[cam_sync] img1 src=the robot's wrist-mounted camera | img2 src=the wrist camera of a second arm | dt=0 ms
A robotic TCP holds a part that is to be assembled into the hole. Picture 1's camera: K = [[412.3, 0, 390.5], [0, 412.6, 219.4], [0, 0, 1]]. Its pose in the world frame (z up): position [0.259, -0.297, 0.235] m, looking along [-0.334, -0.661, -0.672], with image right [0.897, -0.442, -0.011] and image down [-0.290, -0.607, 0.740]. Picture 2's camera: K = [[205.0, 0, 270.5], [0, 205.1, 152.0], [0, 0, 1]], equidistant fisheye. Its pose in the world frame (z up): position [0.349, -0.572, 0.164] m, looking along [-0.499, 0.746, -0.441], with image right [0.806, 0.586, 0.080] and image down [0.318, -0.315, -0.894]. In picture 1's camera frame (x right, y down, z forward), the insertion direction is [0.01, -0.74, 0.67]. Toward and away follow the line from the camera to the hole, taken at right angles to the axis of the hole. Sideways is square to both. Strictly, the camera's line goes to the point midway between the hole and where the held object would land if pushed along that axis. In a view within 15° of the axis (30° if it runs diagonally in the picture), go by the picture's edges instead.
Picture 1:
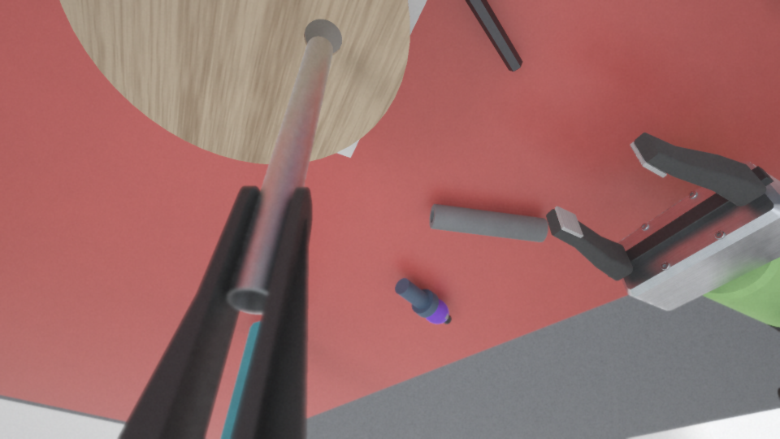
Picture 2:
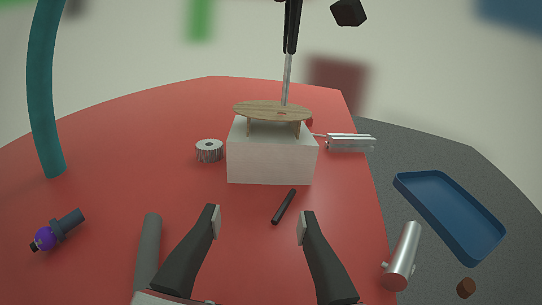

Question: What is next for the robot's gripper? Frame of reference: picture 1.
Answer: Move the part 1.7 mm further from the camera. Then slide it straight in.
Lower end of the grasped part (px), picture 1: (320, 49)
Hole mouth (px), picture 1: (323, 38)
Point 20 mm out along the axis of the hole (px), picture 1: (315, 66)
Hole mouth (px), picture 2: (281, 113)
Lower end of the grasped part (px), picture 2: (283, 105)
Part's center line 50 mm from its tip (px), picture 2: (287, 68)
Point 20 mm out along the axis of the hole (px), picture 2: (283, 99)
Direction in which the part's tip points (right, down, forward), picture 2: [-0.08, 0.89, 0.44]
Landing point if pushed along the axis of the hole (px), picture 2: (282, 113)
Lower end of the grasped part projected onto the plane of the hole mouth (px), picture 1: (324, 34)
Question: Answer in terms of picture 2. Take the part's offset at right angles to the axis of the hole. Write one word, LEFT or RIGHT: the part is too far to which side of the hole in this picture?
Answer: RIGHT
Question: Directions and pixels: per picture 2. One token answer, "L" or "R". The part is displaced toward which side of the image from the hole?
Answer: R
